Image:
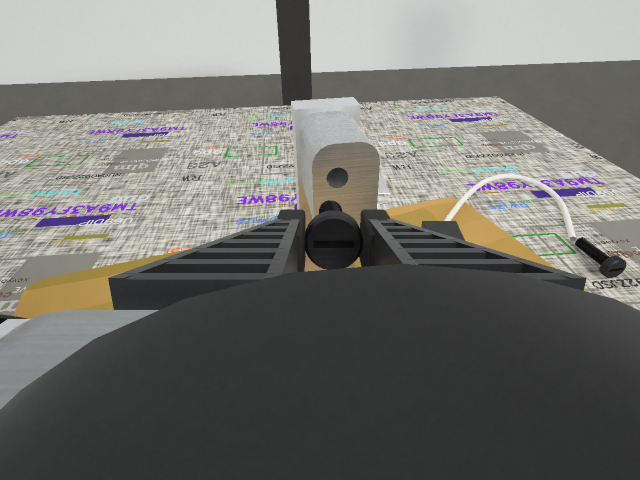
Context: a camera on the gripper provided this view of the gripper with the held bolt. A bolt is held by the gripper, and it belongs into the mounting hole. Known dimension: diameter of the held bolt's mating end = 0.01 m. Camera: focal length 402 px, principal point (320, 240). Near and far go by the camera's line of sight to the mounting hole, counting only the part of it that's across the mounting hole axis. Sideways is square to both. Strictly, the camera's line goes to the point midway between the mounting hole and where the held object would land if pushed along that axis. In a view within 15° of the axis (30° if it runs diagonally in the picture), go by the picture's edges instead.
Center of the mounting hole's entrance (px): (337, 178)
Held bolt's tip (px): (330, 211)
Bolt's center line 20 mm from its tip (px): (331, 224)
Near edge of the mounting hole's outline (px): (333, 168)
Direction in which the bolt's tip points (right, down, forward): [0.00, -0.32, 0.95]
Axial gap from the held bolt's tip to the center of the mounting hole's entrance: 36.1 mm
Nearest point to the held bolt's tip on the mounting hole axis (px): (354, 213)
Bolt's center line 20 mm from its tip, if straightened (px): (339, 237)
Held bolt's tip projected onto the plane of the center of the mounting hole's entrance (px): (317, 175)
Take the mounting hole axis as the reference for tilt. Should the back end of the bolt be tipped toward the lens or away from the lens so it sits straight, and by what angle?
Away from the lens, 18°
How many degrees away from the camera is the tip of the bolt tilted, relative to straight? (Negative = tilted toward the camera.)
18°
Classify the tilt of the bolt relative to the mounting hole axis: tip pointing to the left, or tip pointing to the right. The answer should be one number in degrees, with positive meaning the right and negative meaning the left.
3
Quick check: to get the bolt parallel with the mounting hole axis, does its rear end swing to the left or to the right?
Right
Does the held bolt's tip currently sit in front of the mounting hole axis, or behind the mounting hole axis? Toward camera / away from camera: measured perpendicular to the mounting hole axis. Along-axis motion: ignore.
In front
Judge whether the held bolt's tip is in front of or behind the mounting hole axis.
In front
